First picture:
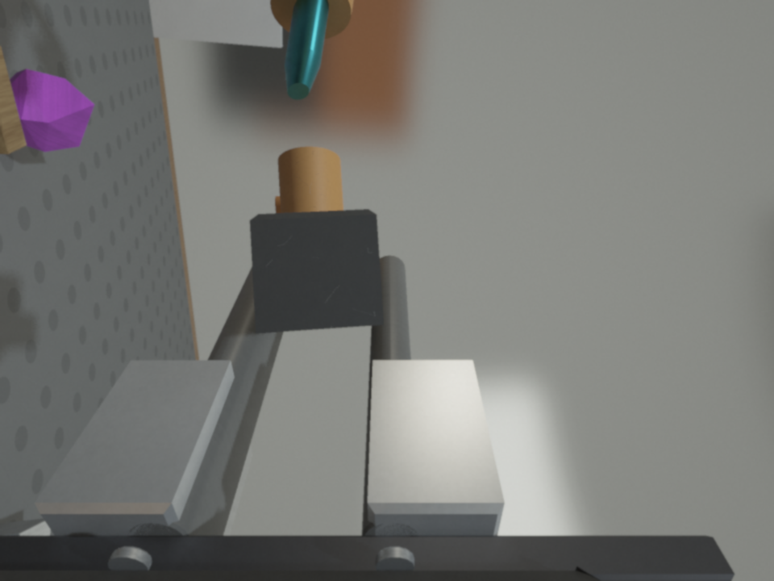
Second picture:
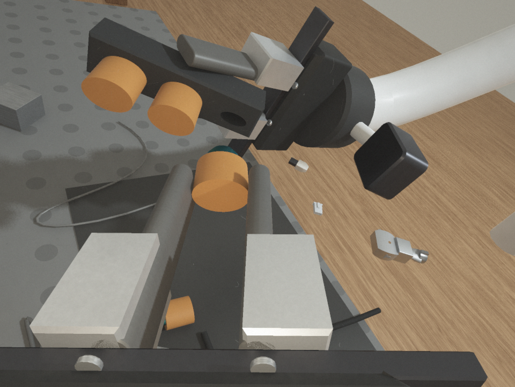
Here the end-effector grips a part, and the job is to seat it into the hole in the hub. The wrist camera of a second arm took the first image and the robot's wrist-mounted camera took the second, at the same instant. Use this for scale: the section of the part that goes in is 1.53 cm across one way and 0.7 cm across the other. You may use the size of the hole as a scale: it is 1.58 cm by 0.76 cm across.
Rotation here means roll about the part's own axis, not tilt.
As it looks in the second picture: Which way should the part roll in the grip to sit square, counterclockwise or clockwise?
Counterclockwise
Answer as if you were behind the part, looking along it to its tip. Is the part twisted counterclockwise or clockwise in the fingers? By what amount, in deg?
8° clockwise
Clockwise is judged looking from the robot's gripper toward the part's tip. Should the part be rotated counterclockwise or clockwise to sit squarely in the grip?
Counterclockwise
